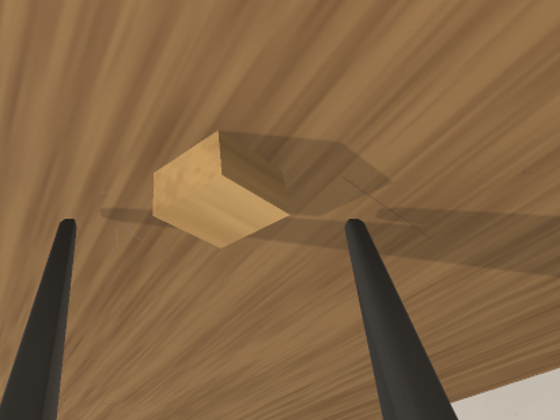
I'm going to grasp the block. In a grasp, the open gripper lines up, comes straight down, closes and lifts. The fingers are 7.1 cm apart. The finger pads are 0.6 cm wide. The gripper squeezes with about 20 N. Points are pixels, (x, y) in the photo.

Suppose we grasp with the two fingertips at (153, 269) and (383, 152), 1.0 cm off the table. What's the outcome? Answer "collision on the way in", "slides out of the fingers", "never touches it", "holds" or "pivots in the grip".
holds
